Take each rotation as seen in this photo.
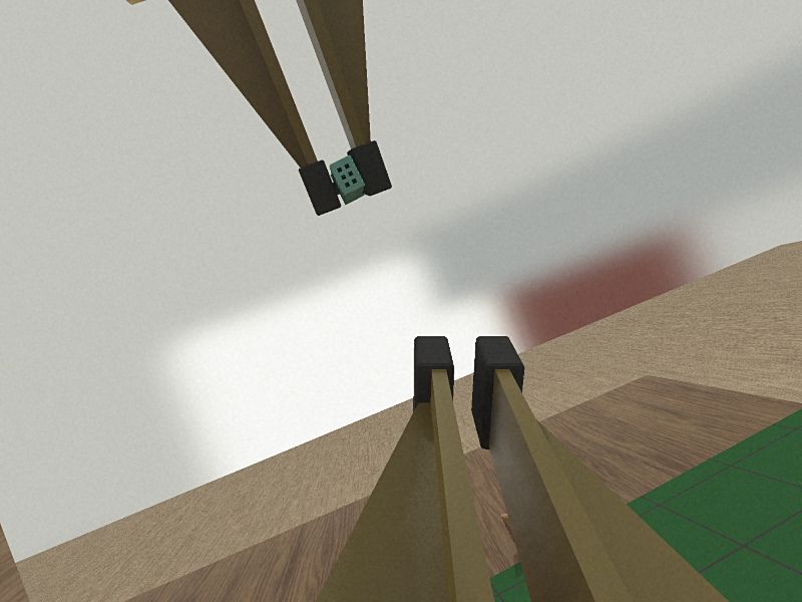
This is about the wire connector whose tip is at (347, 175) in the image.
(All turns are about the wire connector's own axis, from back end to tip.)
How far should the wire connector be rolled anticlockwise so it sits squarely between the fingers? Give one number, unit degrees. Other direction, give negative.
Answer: -6
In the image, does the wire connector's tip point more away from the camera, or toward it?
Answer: toward
